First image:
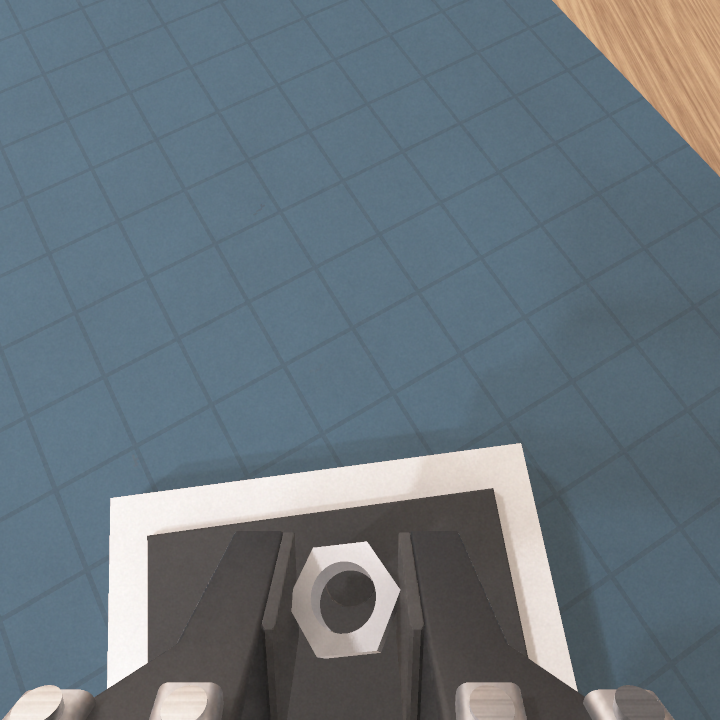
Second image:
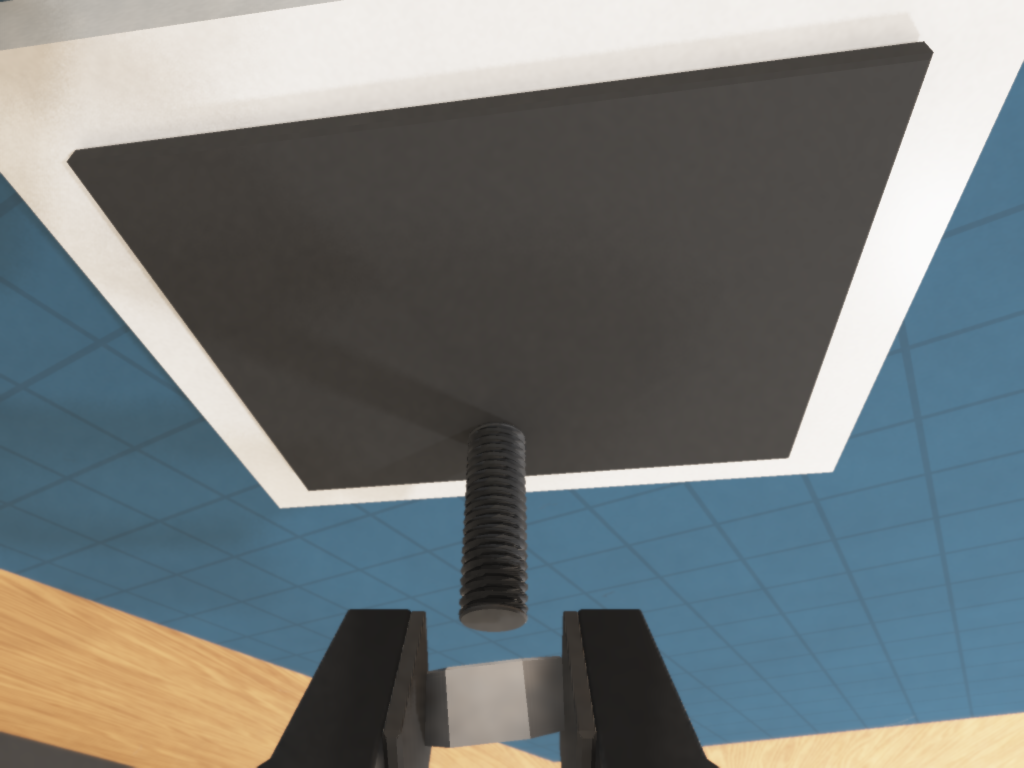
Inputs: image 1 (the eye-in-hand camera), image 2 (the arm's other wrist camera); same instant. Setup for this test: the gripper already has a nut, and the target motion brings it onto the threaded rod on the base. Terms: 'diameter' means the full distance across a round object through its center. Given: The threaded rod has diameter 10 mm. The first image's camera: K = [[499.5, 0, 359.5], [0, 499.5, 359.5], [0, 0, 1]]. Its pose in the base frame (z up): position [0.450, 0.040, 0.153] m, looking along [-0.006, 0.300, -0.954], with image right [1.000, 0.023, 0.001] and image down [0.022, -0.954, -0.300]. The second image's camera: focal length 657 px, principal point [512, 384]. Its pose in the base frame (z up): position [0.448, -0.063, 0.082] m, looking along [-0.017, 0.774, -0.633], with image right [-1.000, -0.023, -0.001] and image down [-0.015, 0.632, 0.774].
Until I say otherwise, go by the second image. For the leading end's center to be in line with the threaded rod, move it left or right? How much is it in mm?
right, 0.2 mm
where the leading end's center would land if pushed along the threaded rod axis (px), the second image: [492, 613]

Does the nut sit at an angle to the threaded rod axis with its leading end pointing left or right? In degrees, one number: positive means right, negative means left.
-7
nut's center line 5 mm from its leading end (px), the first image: [346, 599]
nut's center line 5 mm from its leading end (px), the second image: [495, 706]
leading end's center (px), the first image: [349, 602]
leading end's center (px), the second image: [491, 663]

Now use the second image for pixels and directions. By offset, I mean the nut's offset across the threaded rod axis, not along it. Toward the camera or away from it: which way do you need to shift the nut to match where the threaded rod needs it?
Away

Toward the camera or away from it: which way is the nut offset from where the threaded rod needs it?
Toward
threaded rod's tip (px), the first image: [350, 579]
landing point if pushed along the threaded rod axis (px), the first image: [350, 597]
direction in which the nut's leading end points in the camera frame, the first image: [0.11, 0.53, 0.84]
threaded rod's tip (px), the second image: [493, 621]
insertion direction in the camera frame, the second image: [0.00, -0.77, 0.63]
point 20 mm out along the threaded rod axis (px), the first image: [347, 595]

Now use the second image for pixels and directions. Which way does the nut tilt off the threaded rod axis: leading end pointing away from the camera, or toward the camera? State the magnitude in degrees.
toward, 15°
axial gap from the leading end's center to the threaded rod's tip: 6.6 mm

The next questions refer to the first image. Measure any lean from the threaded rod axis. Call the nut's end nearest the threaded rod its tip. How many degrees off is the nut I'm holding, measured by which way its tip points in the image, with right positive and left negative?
6°

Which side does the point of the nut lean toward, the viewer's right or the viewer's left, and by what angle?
The viewer's right, 6°

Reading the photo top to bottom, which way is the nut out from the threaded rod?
Toward the bottom
